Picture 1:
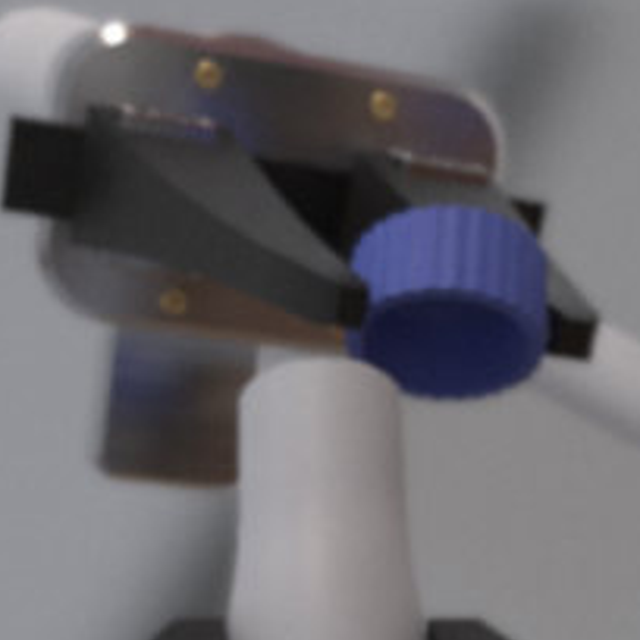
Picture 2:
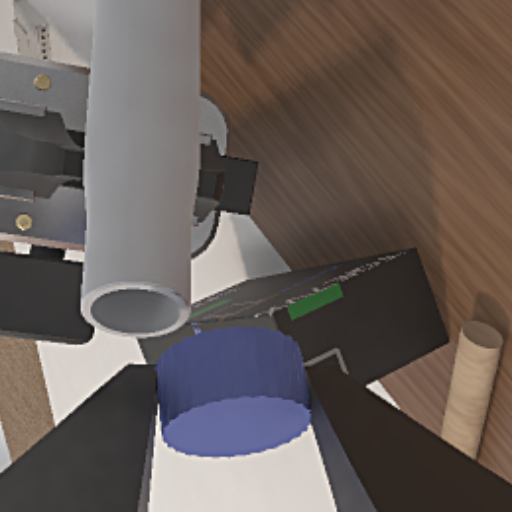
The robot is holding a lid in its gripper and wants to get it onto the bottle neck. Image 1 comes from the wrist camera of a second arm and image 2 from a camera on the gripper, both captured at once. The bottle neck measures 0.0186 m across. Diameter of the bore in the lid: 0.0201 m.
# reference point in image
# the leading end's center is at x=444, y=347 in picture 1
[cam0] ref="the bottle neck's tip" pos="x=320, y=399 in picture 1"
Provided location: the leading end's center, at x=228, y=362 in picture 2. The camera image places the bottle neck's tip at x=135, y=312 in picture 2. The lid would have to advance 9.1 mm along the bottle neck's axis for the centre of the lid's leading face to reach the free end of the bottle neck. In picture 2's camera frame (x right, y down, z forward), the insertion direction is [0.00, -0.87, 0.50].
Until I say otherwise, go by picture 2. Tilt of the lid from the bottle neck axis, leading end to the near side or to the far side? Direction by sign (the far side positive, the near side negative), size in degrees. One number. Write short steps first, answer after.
If it were straight, the lid would be seen about 63° from end-on
It's seen about 64° from end-on
Its rear end leans 64 - 63 = 1° to the far side, so its leading end points to the near side
Final answer: -1

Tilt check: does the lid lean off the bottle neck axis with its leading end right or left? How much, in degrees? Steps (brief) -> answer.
Leading end at x=228, y=362
10 mm back along its center line: x=235, y=418
If it were straight, that would be at x=228, y=418
The difference has a component of 6.9 px right
At about 6.28 px/mm, that's 6.9 / 6.28 = 1.1 mm
Its rear end leans asin(1.1 / 10) = 6° that way, so its leading end points left
Final answer: 6° left

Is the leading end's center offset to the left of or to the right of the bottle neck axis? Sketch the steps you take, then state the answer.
Leading end at x=228, y=362, bottle neck at x=135, y=312
Gap along the axis ≈ 9.1 mm
Pushed straight on, it lands at x=227, y=314
Its miss has a component of 91.5 px right
Scale that way ≈ 5.92 px/mm
Offset = 91.5 / 5.92 = 15.5 mm
Final answer: Right
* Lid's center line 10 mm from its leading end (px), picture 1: x=448, y=280
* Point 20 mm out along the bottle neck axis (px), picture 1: x=317, y=257
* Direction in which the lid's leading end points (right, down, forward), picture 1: [-0.11, 0.88, -0.46]
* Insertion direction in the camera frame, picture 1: [0.00, 0.90, -0.44]
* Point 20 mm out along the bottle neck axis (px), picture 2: x=131, y=421
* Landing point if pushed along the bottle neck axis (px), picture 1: x=448, y=413

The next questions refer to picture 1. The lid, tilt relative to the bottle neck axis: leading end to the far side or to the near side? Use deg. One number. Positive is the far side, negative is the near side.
-2

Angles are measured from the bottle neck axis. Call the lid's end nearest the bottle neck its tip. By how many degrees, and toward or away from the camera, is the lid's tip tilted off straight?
2 degrees, toward the camera.

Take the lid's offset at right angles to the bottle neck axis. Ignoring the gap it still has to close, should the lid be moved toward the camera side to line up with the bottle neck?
Yes

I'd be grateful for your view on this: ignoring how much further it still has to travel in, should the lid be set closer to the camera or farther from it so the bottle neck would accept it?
closer
